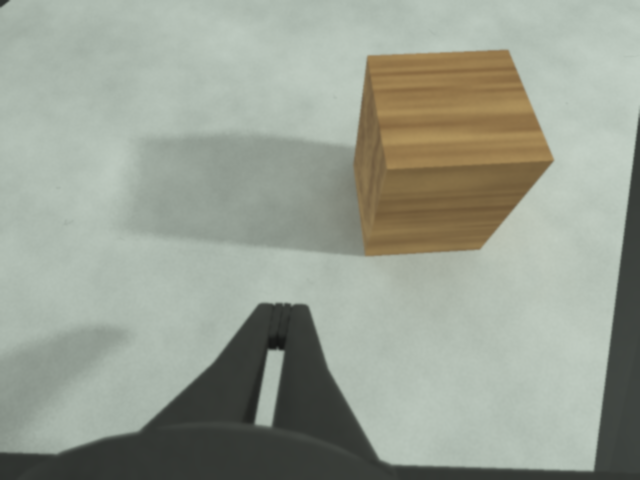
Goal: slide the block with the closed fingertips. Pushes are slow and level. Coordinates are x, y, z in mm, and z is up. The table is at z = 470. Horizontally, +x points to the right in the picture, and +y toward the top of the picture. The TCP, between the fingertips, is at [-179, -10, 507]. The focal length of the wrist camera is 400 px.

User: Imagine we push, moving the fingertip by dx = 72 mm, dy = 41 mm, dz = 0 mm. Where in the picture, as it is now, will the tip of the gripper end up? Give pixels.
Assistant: [519, 181]

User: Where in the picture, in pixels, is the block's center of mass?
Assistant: [429, 163]

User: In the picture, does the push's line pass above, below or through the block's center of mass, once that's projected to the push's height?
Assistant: Below it

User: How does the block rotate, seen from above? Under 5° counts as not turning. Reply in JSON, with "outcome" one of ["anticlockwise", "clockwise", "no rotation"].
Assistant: {"outcome": "anticlockwise"}

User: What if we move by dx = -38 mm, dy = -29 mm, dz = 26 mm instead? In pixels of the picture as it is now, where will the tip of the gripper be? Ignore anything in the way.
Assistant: [45, 428]

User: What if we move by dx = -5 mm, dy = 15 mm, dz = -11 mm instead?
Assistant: [271, 272]

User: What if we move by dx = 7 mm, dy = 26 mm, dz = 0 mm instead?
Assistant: [311, 222]

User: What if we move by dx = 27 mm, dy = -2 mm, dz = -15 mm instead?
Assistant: [379, 331]

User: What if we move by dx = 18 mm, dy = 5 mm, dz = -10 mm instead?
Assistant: [349, 304]
